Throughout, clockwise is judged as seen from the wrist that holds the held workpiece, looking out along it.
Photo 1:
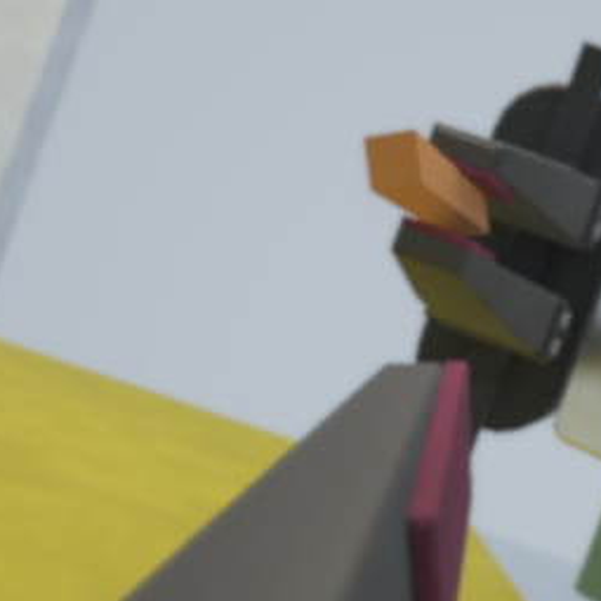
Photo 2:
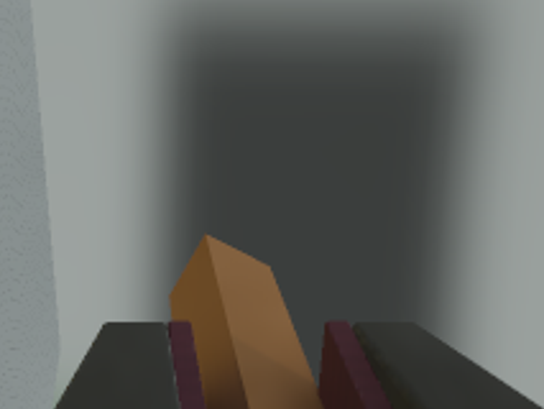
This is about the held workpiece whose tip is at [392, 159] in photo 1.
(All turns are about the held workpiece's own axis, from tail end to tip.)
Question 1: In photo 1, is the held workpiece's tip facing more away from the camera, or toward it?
Toward
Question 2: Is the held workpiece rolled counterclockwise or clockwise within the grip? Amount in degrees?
Clockwise, 28°
